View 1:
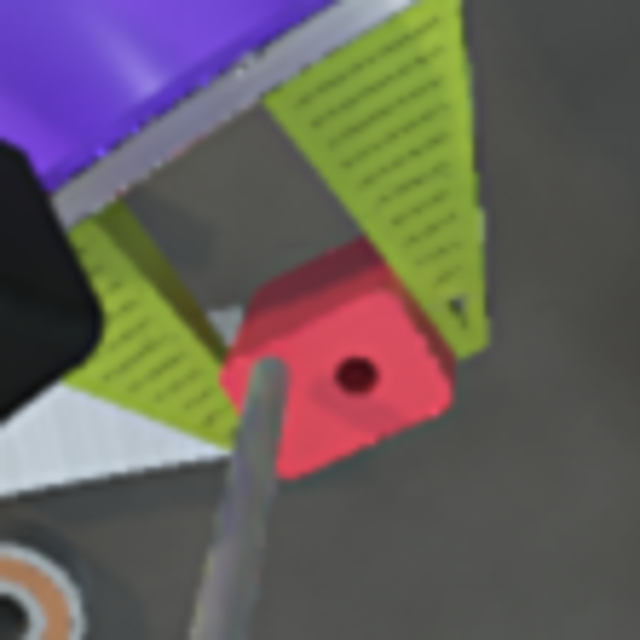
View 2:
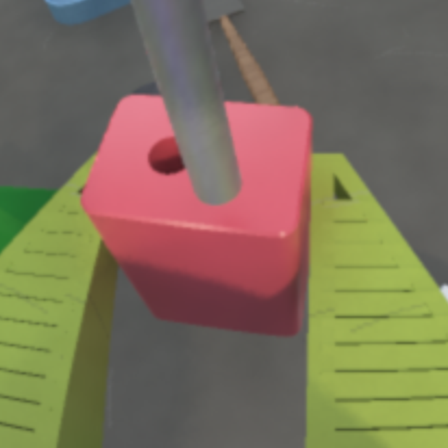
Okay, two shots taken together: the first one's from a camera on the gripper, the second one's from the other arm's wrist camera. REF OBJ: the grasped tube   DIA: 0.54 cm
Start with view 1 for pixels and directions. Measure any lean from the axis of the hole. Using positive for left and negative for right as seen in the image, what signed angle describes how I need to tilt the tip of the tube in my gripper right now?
-2.5°
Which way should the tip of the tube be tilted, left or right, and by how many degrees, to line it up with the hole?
Right, 2.5 degrees
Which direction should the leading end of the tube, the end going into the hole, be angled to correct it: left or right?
right
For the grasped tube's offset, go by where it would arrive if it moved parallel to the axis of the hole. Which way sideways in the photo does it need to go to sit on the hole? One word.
right
